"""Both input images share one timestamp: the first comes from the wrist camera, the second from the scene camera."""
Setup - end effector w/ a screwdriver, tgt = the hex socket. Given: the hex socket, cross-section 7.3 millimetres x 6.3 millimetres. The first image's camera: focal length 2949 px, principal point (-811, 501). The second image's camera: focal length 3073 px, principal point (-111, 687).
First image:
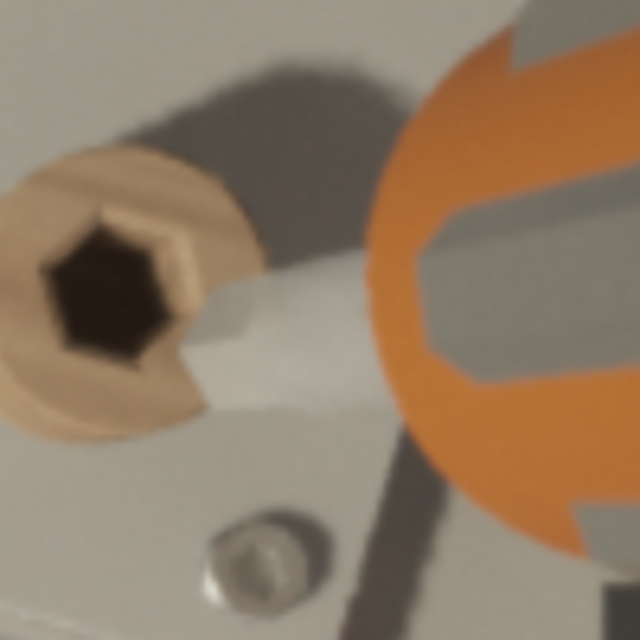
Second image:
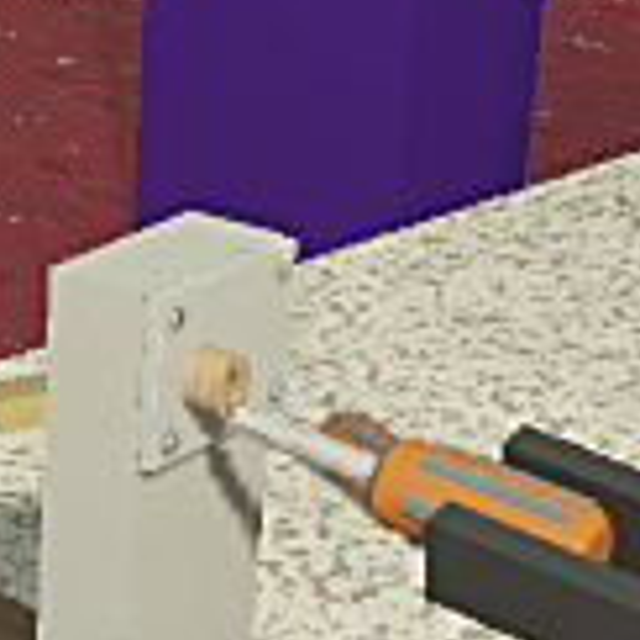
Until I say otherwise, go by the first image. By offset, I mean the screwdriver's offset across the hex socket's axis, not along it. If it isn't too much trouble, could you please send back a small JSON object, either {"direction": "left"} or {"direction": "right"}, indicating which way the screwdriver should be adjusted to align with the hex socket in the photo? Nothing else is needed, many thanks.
{"direction": "left"}
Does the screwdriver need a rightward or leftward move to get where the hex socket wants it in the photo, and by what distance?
Leftward, 5.3 mm
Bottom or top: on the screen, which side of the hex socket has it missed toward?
bottom
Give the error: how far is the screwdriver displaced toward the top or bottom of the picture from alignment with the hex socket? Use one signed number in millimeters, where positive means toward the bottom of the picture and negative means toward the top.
+3.3 mm
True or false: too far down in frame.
True
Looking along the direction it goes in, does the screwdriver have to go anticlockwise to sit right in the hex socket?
No
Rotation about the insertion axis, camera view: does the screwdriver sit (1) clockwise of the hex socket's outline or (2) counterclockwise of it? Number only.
2
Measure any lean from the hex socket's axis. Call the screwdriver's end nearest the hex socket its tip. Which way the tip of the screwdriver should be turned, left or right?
It should be turned to the right.
